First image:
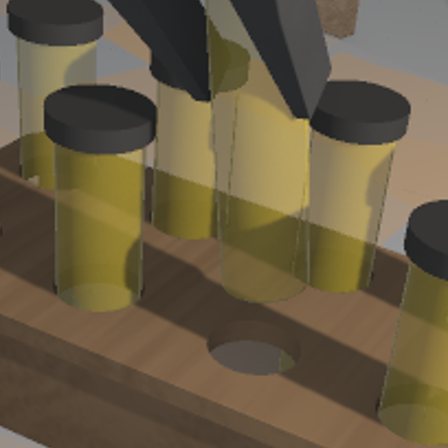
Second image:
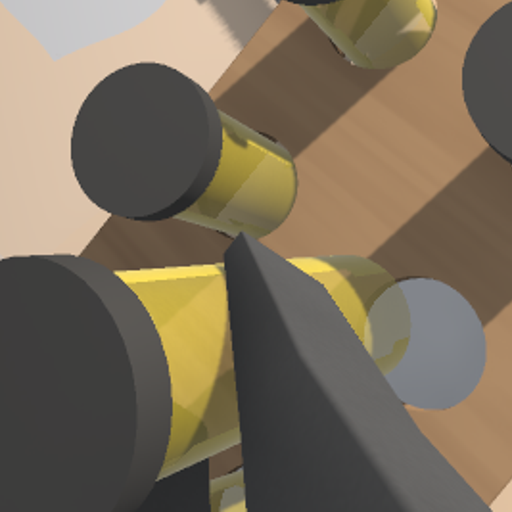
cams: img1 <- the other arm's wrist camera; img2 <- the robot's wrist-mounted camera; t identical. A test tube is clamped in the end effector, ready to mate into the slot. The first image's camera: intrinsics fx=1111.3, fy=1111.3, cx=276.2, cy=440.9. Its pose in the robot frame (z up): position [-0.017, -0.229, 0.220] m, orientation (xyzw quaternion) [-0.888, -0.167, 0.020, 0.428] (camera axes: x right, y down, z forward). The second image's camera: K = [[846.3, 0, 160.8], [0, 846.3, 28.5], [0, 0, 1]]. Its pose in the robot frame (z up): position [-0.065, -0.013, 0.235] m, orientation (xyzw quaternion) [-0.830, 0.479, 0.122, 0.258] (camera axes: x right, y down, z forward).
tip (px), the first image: (265, 283)
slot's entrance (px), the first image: (254, 346)
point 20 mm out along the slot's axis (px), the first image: (261, 285)
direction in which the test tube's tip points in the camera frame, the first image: [0.02, 0.81, 0.58]
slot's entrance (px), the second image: (418, 342)
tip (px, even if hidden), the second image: (351, 317)
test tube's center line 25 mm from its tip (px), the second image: (302, 329)
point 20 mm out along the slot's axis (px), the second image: (398, 342)
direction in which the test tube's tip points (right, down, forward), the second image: [0.53, 0.19, 0.82]
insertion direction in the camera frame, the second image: [0.45, 0.31, 0.84]
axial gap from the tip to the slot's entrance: 14 mm
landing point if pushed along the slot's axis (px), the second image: (368, 318)
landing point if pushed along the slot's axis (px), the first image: (260, 325)
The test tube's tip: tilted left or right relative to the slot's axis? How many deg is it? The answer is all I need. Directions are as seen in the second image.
6° right
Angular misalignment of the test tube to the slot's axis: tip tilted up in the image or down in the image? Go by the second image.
up
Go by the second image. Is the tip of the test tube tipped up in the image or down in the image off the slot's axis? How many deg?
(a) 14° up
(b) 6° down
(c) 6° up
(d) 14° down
c
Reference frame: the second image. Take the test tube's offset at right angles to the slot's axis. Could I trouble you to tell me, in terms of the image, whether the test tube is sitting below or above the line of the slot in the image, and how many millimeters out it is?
Above, 5 mm
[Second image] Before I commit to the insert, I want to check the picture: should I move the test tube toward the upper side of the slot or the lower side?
Move it toward the lower side in the picture.
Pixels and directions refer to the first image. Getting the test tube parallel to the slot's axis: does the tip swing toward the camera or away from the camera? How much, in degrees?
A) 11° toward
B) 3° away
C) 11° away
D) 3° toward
B
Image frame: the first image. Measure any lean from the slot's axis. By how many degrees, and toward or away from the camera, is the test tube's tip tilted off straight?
3 degrees, toward the camera.
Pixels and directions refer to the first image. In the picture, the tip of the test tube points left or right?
right
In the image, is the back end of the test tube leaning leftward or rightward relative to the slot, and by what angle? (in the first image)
Leftward, 8°
